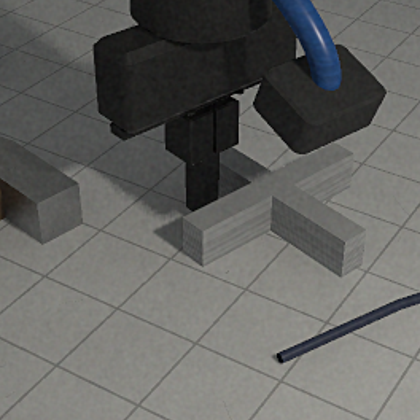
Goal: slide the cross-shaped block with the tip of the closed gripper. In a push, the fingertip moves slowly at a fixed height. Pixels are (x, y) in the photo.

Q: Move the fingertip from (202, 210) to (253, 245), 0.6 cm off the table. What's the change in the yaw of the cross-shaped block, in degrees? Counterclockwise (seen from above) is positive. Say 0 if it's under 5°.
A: 27
